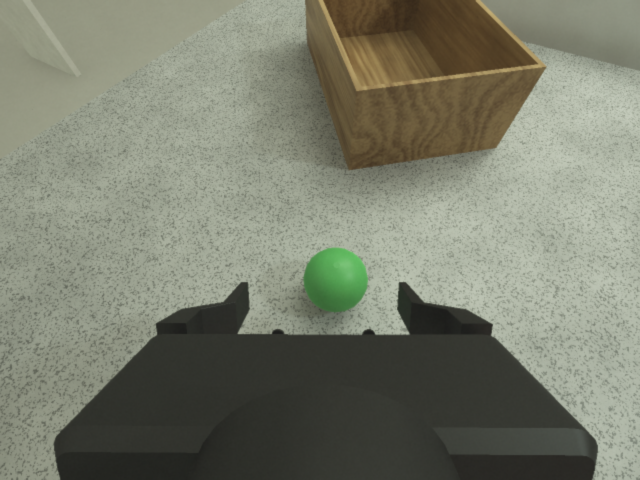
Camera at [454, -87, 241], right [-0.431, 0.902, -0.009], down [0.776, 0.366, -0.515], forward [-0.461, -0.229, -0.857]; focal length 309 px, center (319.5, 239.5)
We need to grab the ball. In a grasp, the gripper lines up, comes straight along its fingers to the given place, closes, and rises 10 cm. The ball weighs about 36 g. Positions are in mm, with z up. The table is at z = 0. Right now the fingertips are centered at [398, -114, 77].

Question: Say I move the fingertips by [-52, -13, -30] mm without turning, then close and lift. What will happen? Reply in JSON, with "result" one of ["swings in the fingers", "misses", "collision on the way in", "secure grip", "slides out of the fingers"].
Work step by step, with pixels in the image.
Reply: Open fingertips: [280, 241] and [394, 241]
Their height above the table: 47 mm
Way in: clear.
The fingers overlap it by 9 mm from their tips.
They meet a corner or a slope.
That's too steep for friction to hold.
Answer: {"result": "slides out of the fingers"}
